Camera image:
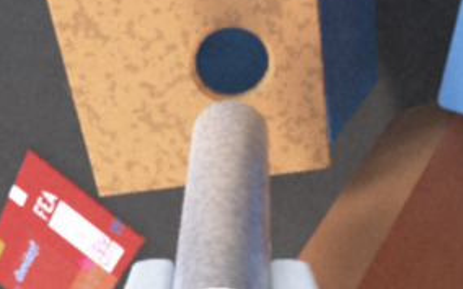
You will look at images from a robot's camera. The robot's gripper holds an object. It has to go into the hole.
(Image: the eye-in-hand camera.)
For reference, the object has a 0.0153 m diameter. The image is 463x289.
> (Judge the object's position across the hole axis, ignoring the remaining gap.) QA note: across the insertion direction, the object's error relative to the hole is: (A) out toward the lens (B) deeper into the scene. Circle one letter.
B
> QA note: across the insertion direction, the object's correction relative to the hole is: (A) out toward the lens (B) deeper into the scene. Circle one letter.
A
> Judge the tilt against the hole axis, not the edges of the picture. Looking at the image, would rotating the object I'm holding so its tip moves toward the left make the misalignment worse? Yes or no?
No
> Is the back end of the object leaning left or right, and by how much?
Left, 2°
